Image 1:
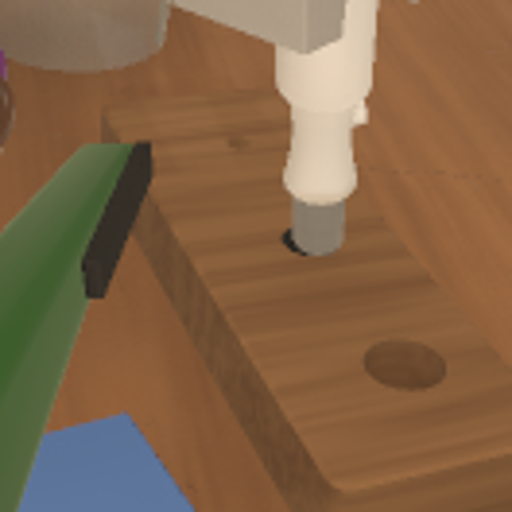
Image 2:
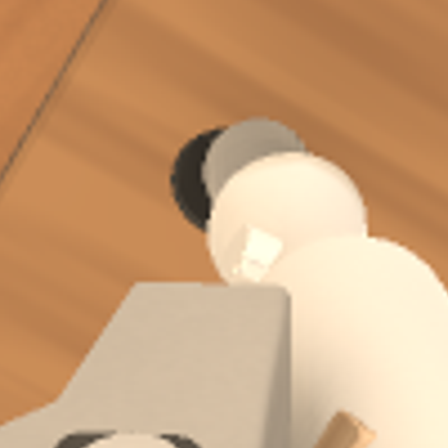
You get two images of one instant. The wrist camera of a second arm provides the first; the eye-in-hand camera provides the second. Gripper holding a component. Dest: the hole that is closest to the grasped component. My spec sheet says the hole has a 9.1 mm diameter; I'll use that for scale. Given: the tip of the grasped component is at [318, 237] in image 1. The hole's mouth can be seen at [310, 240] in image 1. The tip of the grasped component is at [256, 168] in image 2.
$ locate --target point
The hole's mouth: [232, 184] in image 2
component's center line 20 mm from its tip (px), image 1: [321, 151]
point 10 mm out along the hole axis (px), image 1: [316, 190]
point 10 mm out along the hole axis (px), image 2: [218, 239]
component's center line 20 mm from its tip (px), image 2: [302, 258]
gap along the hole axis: 2.9 mm
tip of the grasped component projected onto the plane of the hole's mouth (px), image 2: [259, 153]
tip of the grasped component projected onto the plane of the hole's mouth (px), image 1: [316, 252]
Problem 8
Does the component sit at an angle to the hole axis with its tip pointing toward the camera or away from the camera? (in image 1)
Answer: away
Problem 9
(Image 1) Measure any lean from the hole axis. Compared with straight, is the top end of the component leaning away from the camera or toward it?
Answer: Toward
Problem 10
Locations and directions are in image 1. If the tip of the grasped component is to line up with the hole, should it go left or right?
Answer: left
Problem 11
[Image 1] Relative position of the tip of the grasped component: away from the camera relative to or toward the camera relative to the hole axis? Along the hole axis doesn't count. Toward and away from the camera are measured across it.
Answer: toward
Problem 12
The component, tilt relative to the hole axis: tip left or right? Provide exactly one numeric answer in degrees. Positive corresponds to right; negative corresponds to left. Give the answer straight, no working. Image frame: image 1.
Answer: 3
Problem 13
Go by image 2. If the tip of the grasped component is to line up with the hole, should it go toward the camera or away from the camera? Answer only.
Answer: away
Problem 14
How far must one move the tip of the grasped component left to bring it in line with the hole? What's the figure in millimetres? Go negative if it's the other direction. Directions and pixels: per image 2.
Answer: 1.5
